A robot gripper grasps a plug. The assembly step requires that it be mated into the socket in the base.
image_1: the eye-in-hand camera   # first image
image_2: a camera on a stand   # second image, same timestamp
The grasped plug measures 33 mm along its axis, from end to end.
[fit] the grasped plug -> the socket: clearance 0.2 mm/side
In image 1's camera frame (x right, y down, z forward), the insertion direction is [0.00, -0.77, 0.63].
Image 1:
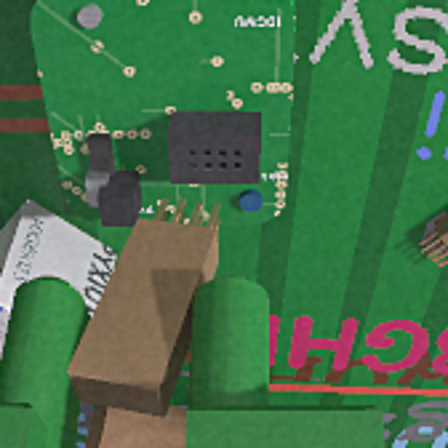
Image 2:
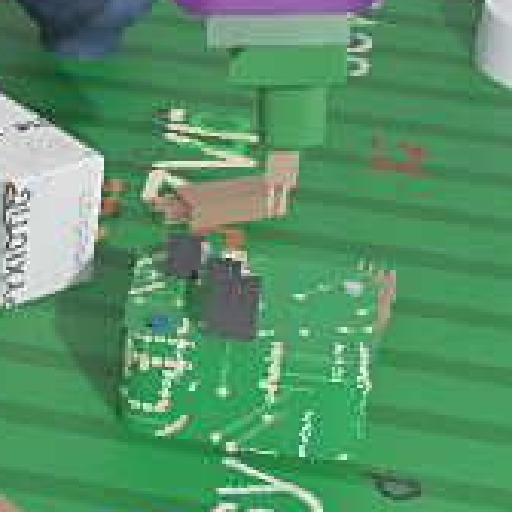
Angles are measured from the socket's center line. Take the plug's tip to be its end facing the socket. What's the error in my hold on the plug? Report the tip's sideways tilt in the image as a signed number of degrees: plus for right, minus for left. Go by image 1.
11°
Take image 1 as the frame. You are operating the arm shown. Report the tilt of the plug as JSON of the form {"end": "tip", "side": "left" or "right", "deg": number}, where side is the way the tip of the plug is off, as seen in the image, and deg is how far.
{"end": "tip", "side": "right", "deg": 11}
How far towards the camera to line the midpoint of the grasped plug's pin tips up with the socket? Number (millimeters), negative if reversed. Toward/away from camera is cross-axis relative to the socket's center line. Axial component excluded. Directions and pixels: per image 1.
-5.6
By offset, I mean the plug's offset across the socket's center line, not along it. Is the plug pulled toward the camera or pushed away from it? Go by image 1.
pulled
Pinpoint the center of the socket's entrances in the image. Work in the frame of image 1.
[214, 160]
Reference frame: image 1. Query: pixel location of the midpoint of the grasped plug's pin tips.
[192, 208]
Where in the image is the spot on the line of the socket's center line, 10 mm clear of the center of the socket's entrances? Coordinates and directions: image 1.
[211, 197]
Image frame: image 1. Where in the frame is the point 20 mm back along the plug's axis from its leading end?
[149, 312]
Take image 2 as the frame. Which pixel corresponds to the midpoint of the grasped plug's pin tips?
[275, 208]
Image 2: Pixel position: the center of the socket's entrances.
[234, 290]
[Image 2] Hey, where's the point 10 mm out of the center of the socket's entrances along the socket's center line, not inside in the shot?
[240, 249]
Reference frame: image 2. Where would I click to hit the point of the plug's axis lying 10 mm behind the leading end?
[282, 161]
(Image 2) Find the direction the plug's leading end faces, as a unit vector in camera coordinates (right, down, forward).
[-0.07, 0.95, 0.32]
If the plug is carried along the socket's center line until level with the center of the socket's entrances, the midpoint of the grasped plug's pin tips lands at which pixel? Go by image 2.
[263, 290]
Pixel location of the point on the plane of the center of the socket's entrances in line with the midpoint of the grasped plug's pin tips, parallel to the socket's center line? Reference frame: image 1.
[201, 131]
